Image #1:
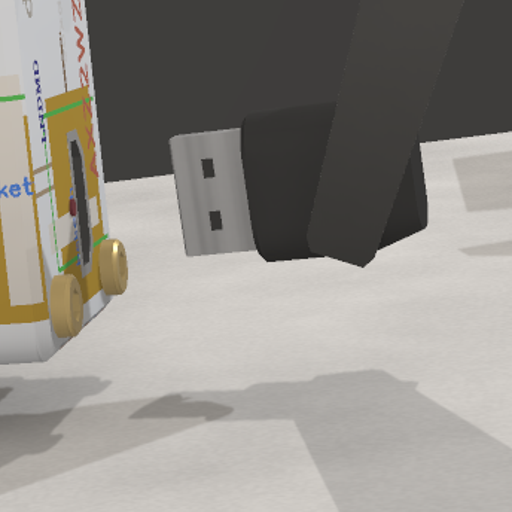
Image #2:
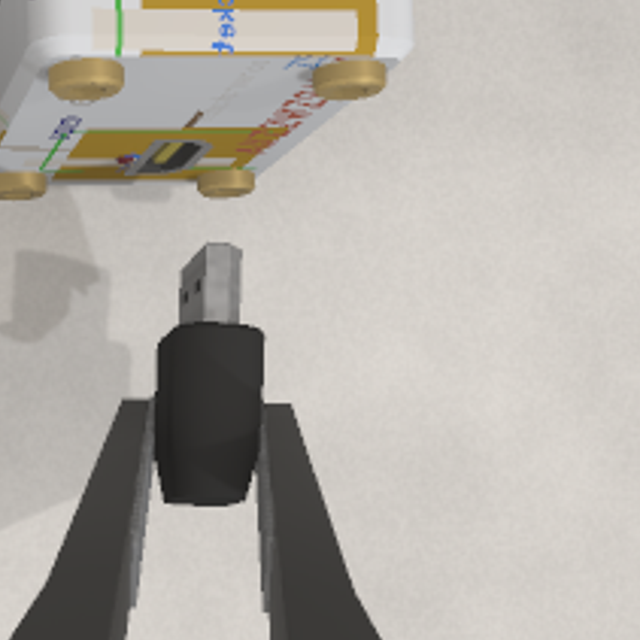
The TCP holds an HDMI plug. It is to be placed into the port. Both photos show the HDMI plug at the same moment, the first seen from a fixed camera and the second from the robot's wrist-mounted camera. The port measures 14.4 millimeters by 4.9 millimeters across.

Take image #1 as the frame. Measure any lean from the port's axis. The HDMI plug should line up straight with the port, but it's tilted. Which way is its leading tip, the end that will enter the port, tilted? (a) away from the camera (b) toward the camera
a
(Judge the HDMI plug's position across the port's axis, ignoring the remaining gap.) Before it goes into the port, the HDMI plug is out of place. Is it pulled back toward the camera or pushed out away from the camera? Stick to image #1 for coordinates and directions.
Pushed out
